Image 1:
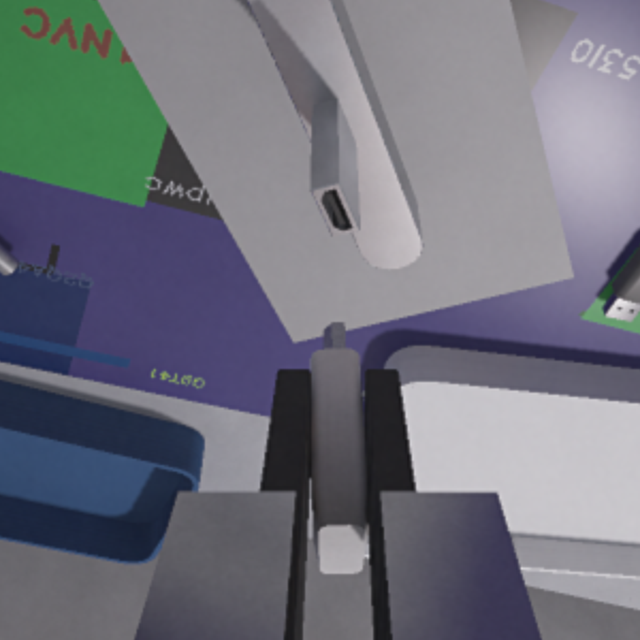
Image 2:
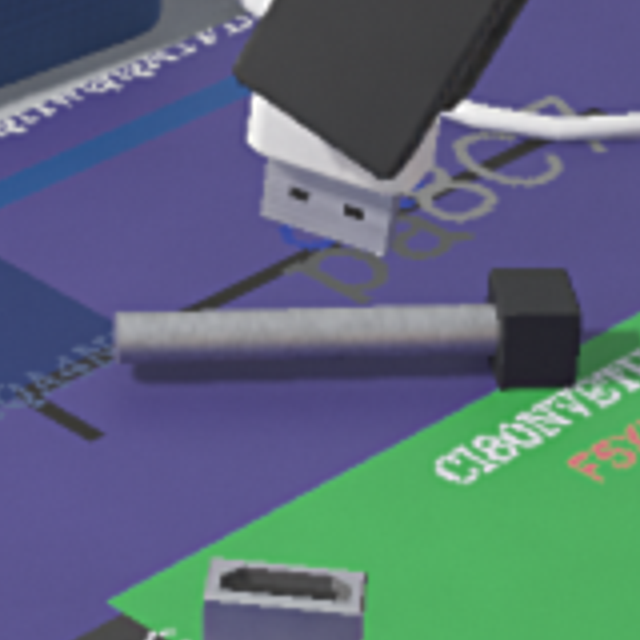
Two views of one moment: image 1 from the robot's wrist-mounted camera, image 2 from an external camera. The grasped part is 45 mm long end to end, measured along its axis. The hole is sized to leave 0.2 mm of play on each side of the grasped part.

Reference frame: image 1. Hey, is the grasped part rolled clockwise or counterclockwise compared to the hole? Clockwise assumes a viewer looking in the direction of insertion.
Clockwise

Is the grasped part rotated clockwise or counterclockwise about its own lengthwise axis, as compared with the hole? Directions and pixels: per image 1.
Clockwise

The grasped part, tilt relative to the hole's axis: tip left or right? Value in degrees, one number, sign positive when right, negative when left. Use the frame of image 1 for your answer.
-1

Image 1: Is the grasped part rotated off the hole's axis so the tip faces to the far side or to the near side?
Far side

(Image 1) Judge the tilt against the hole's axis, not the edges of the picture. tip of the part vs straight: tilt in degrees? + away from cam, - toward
+4°

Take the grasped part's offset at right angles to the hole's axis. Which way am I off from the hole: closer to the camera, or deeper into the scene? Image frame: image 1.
Closer to the camera.

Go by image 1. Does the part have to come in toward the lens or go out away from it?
out

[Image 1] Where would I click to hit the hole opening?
(335, 211)

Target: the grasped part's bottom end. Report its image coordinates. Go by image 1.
(334, 345)

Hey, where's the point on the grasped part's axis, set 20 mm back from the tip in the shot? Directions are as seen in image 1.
(336, 424)

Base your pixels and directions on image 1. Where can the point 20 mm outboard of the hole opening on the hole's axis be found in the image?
(336, 267)

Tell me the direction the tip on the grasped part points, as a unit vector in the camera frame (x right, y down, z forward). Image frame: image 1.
[-0.03, -0.55, 0.83]

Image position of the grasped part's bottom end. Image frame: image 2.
(330, 227)

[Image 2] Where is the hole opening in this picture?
(286, 583)

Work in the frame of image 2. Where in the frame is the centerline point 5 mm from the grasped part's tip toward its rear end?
(335, 187)

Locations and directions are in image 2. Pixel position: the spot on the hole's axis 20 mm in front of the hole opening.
(295, 429)

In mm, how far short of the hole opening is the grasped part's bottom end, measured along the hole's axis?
45.3 mm

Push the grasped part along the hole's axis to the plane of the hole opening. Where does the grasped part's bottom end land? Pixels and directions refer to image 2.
(308, 585)

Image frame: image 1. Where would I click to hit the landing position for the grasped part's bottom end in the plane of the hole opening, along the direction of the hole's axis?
(332, 204)

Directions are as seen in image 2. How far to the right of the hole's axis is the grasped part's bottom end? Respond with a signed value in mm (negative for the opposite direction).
2.4

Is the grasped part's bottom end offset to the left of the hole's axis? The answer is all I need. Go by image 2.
No
